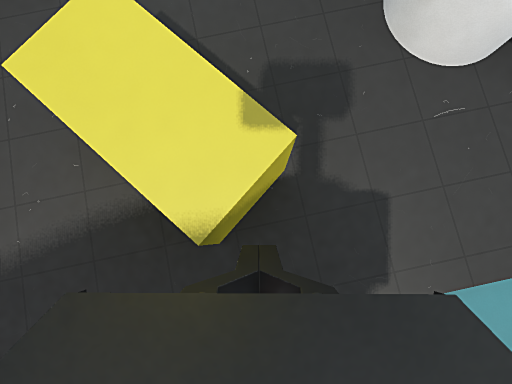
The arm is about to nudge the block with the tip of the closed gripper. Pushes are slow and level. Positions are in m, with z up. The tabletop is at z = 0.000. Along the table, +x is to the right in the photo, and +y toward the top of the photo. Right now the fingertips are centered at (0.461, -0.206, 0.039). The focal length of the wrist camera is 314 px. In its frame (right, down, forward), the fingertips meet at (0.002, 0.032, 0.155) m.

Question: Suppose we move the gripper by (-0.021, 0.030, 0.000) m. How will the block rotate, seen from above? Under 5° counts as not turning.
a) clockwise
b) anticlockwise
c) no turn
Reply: c

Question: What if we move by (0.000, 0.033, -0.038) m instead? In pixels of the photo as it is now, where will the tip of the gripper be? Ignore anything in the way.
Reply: (259, 200)

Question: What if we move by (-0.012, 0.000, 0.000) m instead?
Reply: (235, 256)

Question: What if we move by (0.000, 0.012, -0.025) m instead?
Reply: (259, 233)

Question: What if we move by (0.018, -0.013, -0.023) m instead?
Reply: (290, 278)

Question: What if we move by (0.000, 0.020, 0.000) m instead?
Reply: (259, 216)
